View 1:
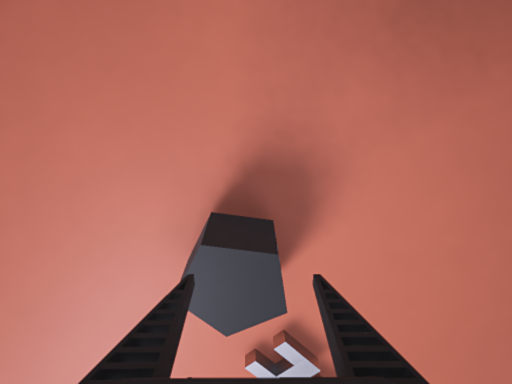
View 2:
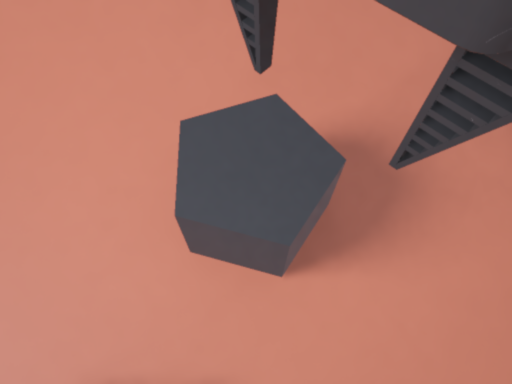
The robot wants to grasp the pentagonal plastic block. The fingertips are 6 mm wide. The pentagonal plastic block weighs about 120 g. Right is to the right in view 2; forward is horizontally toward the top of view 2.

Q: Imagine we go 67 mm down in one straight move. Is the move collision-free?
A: No.
